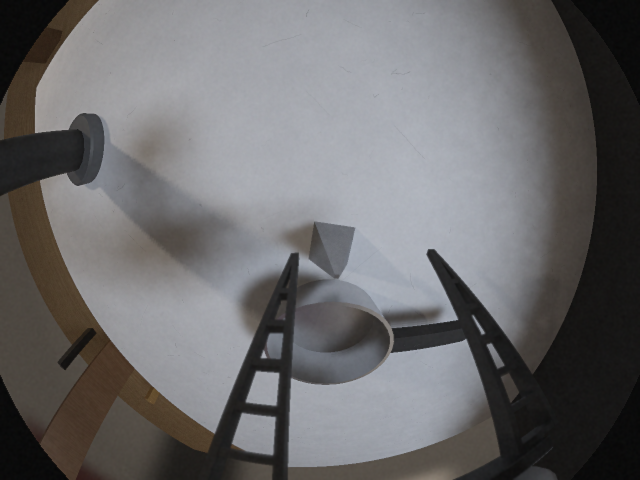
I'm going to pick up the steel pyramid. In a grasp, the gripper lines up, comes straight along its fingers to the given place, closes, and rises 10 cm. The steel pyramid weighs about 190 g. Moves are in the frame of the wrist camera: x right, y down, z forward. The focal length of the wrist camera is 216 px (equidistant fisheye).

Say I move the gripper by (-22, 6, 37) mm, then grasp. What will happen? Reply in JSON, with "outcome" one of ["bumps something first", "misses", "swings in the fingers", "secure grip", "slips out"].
{"outcome": "secure grip"}
